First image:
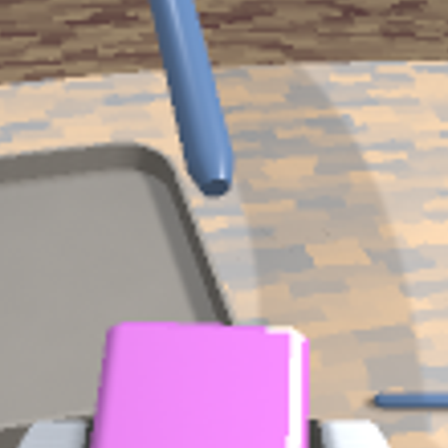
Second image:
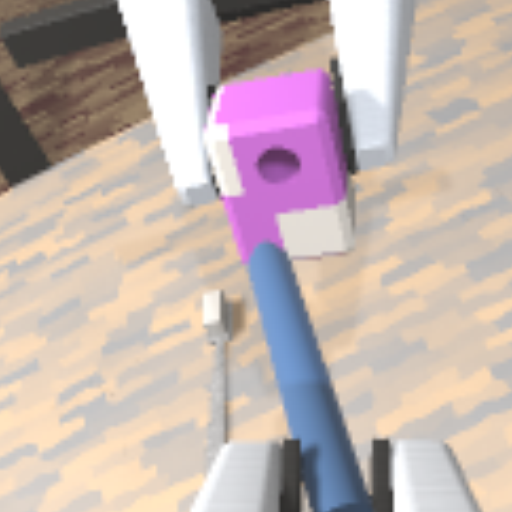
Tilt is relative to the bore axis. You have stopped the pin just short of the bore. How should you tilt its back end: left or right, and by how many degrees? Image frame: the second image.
Left, 11°
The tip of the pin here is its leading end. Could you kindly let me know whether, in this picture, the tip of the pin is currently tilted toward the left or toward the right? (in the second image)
The tip is tilted toward the left.
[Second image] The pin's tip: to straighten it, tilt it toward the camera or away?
Toward, by 10°.
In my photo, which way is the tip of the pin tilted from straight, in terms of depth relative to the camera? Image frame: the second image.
Away from the camera
